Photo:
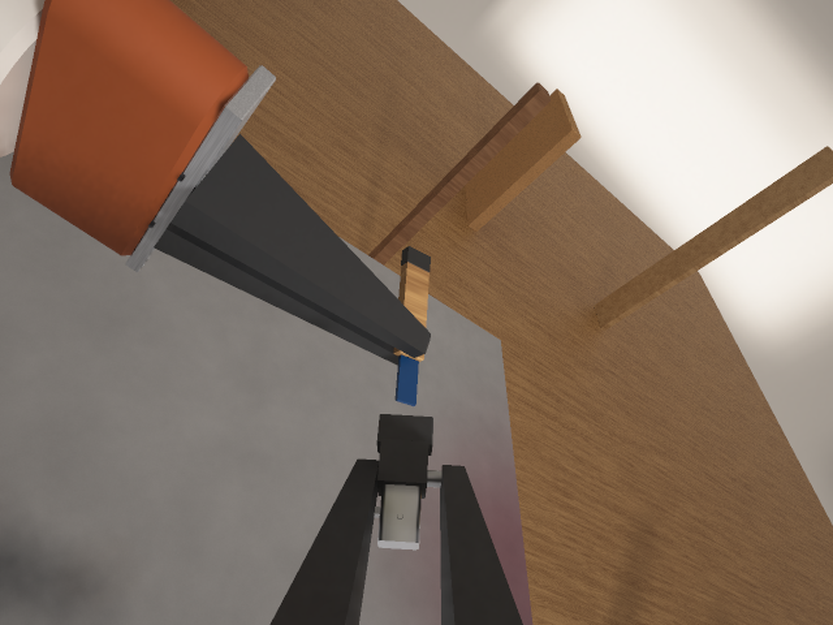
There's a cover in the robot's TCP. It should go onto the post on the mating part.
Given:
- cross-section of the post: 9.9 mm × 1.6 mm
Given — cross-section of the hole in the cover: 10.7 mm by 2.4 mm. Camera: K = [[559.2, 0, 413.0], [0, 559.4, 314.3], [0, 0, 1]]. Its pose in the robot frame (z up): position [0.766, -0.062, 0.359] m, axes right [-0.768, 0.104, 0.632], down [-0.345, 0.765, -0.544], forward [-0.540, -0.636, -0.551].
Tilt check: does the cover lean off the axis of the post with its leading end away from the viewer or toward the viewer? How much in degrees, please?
away, 8°

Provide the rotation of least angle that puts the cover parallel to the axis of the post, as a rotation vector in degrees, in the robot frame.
[-7, 1, 4]

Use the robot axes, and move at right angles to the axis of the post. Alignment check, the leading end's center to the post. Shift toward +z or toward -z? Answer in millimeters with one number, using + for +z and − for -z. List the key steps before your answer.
Move to the right ≈ -0.8 mm, along [-0.79, 0.16, 0.59]
Move away from the viewer ≈ 44.0 mm, along [-0.61, -0.20, -0.76]
z: -0.8 × 0.59 + 44.0 × -0.76 = -33.9 mm
=> -33.9

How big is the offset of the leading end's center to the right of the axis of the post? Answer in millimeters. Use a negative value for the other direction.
0.8

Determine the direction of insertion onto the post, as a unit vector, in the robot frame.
[0.00, -0.97, 0.26]

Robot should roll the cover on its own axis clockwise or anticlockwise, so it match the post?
clockwise

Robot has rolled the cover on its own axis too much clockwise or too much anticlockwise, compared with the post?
anticlockwise

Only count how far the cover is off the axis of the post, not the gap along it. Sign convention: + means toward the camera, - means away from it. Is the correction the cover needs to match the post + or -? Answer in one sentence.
The correction is -.

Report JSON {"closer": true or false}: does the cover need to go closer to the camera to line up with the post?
{"closer": false}
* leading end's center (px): (406, 421)
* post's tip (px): (405, 403)
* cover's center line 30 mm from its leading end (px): (400, 514)
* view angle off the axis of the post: 71°
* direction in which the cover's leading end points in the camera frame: [0.05, -0.81, 0.59]
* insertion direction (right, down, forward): [0.06, -0.88, 0.47]
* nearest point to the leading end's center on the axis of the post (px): (401, 454)
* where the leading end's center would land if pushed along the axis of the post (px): (410, 361)
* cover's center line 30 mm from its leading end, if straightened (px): (399, 517)
